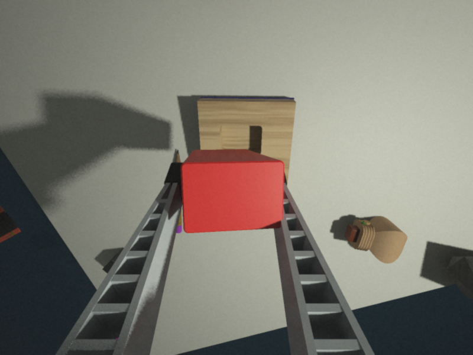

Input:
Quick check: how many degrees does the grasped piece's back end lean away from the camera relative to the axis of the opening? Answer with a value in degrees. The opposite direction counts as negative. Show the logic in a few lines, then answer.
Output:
Tip at [220, 168]
50 mm back along its center line: [226, 181]
If it were straight, that would be at [207, 206]
The difference has a component of 26.1 px towards the camera
At about 1.63 px/mm, that's 26.1 / 1.63 = 16.0 mm
Its back end leans asin(16.0 / 50) = 19° that way, so its tip points away from the camera
Answer: -19
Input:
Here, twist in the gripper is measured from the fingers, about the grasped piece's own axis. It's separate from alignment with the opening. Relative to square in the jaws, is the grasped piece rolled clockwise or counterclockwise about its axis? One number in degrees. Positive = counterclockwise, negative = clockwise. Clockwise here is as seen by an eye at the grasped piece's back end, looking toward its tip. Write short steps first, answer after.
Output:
Across its tip, its midline runs from [194, 169] to [246, 167]
Square in the fingers, that would run from [194, 168] to [246, 168]
So it's rolled about 0°
Answer: 0
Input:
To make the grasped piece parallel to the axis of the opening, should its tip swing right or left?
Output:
right
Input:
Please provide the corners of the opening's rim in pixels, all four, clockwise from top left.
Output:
[219, 124], [262, 125], [261, 155], [220, 154]
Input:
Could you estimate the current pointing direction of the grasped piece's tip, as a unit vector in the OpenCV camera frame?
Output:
[-0.13, -0.17, 0.98]
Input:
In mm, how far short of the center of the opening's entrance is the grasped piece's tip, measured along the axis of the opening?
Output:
Unclear at this size: probably 70 to 95 mm. A closer look would settle it.
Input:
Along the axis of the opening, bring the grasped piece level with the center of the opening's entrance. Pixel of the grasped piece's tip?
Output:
[231, 137]
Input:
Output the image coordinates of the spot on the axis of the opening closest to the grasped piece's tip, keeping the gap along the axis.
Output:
[234, 172]
